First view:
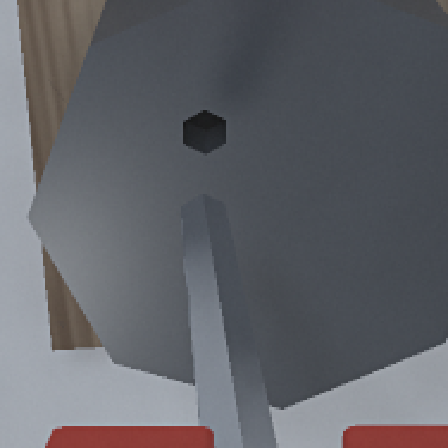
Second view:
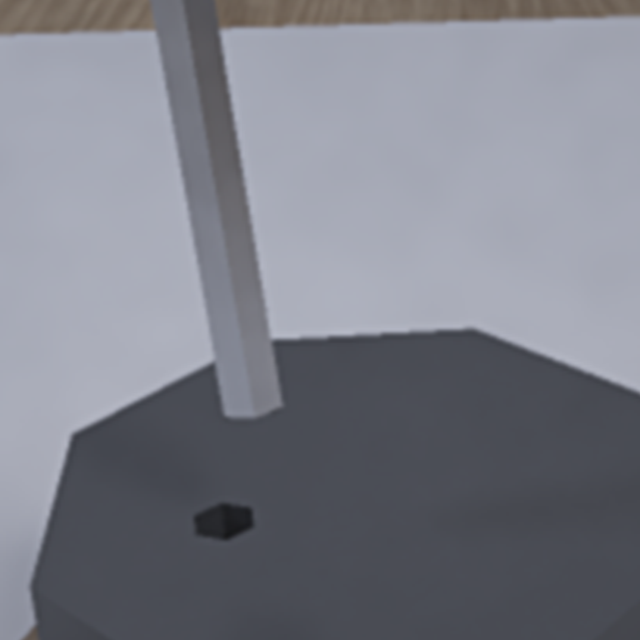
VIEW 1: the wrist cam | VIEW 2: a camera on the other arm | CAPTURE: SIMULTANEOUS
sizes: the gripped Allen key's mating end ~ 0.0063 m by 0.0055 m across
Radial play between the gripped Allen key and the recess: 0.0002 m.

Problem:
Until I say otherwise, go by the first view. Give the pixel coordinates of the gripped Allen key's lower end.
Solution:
[203, 216]

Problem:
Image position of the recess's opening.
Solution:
[205, 132]

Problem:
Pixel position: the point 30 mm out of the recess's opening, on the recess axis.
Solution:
[202, 256]

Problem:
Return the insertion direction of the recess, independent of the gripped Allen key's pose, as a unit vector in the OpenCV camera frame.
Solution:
[-0.09, -0.30, 0.95]

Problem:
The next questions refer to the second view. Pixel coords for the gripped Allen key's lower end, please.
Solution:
[253, 408]

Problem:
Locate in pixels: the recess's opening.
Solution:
[224, 521]

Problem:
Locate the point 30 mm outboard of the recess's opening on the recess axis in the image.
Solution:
[196, 253]

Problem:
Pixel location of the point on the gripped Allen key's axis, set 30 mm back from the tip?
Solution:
[201, 107]

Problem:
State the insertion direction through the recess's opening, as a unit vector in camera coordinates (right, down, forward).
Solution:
[0.02, 0.91, 0.41]

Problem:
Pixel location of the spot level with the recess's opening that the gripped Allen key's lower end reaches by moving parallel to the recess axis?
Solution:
[264, 530]

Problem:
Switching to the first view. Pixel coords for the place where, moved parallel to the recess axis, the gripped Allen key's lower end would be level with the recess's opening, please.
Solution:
[204, 162]

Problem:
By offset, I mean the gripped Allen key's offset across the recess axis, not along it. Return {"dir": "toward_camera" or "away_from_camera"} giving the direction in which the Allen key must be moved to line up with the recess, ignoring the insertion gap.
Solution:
{"dir": "toward_camera"}

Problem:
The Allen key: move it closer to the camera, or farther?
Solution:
Closer

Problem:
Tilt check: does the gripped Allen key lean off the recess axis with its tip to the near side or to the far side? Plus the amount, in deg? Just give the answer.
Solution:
far side, 7 deg

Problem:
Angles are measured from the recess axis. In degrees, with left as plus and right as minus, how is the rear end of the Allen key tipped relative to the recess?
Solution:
-4°

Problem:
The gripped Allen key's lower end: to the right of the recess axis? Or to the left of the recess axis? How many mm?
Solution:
0.0 mm

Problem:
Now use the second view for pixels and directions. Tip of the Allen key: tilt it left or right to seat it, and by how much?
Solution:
Left by 4°

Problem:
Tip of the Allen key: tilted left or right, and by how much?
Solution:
Right by 4°

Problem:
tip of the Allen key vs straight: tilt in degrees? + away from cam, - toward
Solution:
-7°
